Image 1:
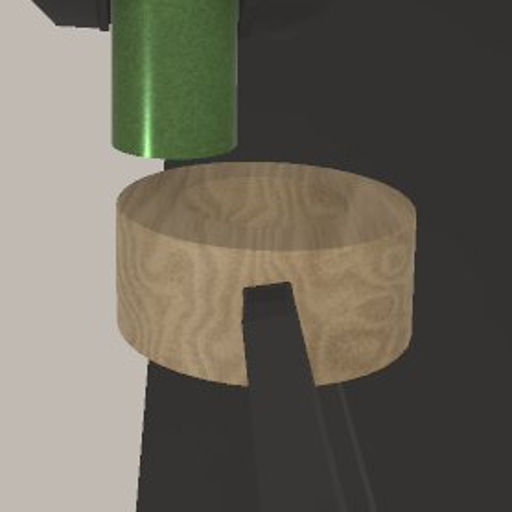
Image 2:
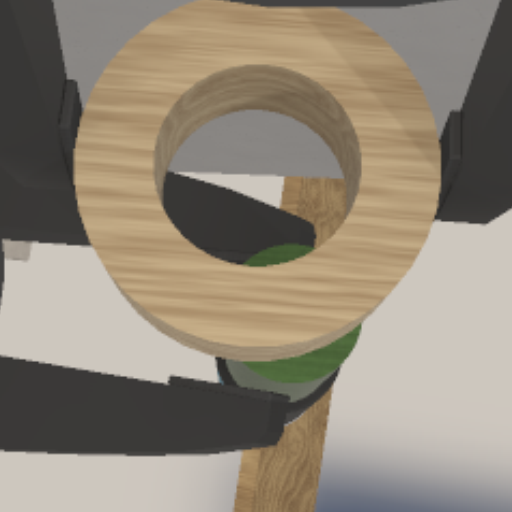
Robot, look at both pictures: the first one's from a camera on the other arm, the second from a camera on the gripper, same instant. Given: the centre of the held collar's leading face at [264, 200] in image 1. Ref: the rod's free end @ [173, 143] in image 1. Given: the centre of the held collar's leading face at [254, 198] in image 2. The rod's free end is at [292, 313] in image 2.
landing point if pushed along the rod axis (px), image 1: [264, 156]
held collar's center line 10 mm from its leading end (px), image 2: [255, 182]
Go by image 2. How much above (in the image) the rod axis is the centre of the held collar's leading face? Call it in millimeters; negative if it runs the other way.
16
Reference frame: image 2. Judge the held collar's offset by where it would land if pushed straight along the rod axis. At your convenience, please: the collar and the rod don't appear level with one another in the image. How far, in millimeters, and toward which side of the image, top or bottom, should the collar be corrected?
Toward the bottom, 16 mm
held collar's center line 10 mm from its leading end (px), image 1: [262, 260]
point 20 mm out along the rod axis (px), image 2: [300, 292]
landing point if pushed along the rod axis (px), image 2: [253, 209]
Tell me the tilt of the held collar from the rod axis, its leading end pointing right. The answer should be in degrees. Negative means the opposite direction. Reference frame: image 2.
0
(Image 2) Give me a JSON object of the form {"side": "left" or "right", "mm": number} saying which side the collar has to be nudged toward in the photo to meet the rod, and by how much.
{"side": "right", "mm": 6}
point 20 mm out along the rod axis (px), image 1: [173, 258]
